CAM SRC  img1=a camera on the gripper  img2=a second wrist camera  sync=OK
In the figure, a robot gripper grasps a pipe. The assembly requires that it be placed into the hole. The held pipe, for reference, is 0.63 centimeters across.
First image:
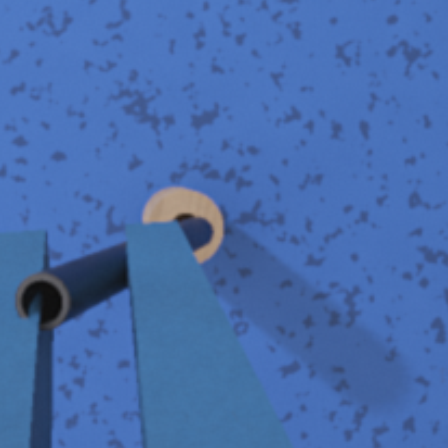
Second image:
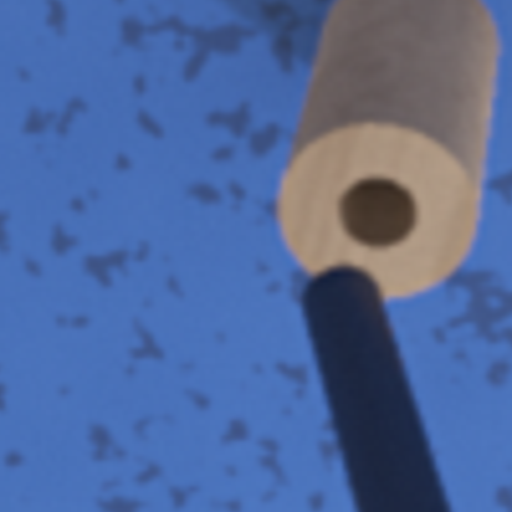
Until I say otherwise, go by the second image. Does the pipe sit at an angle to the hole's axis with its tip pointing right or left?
Left
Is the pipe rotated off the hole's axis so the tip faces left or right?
Left
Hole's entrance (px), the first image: (185, 228)
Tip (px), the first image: (198, 232)
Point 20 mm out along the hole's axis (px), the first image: (192, 234)
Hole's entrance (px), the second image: (377, 212)
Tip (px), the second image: (340, 299)
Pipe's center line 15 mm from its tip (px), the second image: (370, 399)
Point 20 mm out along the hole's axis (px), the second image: (354, 334)
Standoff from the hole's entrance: 15 mm
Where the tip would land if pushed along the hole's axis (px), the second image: (358, 211)
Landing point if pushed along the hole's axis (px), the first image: (192, 227)
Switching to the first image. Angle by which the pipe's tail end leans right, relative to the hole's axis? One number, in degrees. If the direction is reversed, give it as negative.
-14
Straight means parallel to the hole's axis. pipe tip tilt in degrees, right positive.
14
